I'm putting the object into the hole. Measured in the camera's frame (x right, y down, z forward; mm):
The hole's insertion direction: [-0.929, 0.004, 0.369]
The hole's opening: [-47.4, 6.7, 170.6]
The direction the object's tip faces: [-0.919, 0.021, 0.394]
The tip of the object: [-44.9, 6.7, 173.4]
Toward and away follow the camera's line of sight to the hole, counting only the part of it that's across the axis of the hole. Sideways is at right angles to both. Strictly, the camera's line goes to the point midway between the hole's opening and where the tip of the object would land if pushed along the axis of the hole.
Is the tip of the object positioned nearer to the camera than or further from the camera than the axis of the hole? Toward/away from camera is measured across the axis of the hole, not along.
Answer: Further
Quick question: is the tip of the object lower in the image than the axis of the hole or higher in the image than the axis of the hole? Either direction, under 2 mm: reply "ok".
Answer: ok
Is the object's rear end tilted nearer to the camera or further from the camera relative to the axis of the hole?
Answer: Nearer
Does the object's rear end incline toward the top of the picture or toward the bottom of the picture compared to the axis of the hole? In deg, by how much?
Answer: 1° up
